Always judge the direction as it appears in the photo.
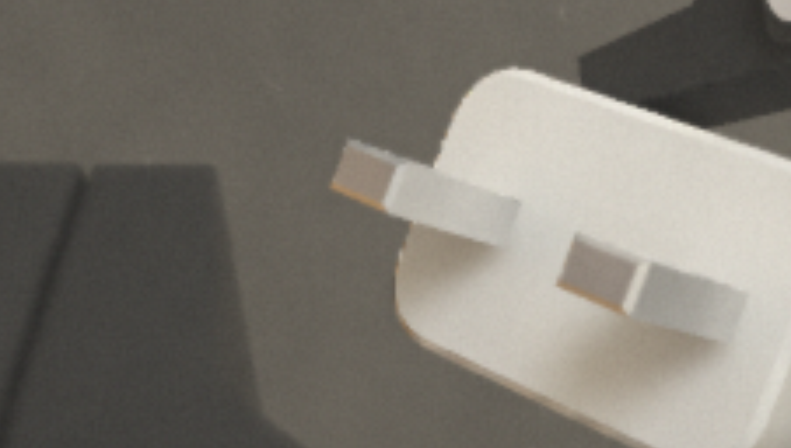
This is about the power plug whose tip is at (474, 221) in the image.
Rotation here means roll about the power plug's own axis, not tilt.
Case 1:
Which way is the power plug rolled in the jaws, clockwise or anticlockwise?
clockwise
